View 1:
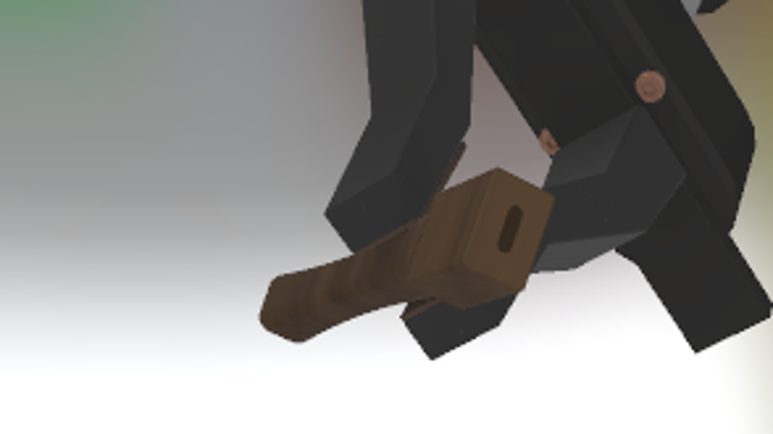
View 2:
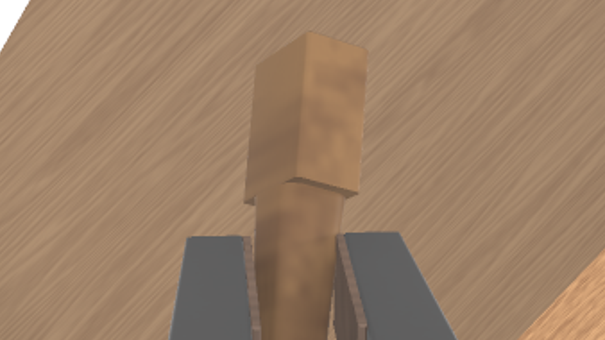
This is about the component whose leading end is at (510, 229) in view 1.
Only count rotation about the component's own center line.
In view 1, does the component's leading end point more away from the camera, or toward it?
Toward

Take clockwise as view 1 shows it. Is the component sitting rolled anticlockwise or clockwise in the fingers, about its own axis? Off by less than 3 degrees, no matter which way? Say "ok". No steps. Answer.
Anticlockwise

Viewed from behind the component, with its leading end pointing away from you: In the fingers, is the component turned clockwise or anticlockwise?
Clockwise
